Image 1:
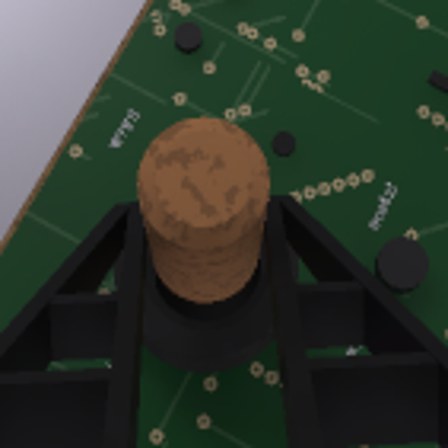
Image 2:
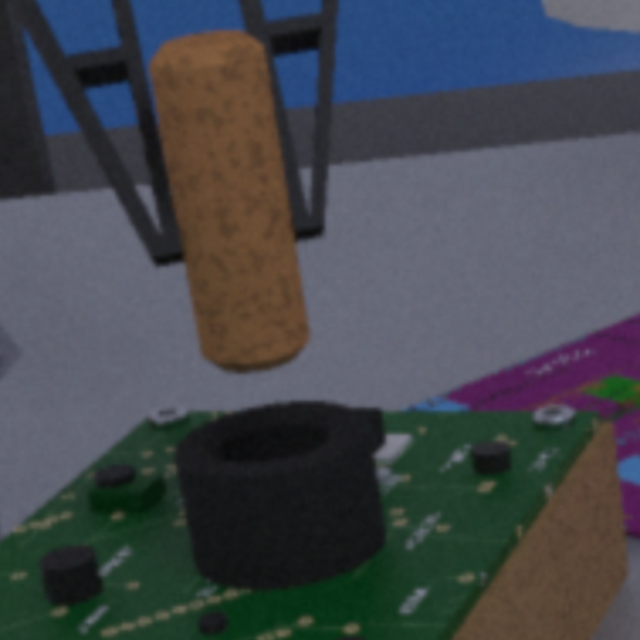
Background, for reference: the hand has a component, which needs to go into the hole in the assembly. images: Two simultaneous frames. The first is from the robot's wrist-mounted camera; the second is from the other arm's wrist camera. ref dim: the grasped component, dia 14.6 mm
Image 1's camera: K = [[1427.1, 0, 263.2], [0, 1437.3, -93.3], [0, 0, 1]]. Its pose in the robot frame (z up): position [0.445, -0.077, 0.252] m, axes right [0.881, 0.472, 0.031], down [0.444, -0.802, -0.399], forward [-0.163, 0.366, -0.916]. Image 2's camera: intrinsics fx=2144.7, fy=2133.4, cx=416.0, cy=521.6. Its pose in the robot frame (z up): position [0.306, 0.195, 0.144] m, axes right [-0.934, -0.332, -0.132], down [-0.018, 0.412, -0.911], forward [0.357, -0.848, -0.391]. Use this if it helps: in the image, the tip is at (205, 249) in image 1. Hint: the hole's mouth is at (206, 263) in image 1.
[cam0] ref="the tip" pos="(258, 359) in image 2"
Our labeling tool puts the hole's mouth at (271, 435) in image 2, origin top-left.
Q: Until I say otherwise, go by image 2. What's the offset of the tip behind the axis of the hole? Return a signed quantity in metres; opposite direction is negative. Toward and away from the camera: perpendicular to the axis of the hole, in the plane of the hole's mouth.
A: 0.000
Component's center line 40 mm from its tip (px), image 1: (203, 183)
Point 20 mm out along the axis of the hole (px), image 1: (205, 236)
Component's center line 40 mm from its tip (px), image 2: (206, 58)
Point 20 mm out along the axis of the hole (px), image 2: (247, 294)
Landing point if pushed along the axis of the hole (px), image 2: (271, 435)
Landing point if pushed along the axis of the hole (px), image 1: (206, 263)
